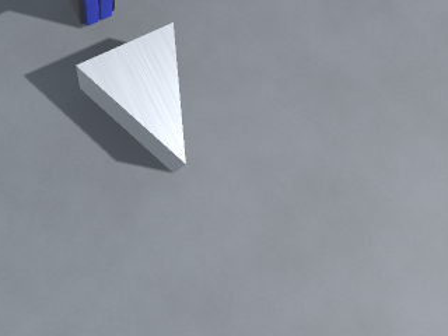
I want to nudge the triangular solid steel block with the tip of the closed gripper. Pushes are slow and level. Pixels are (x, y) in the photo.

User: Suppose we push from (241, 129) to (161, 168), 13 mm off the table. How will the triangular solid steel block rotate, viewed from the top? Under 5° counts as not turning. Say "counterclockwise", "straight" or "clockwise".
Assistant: clockwise
